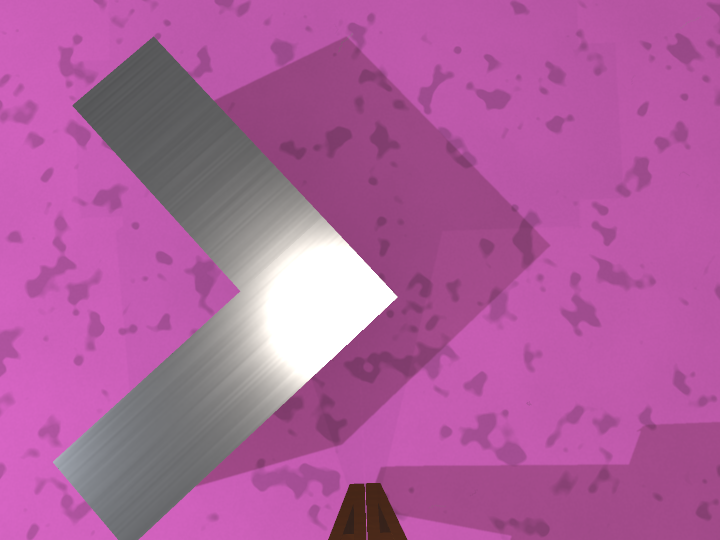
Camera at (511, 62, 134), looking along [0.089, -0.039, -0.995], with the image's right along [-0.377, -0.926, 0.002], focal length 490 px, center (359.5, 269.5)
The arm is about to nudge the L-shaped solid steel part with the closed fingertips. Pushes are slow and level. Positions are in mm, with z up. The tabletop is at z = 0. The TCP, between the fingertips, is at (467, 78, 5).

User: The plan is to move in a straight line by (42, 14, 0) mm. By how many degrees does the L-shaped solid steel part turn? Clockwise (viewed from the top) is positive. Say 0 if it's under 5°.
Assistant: 9

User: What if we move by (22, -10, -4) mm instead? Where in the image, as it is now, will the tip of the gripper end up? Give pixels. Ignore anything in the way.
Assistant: (369, 401)
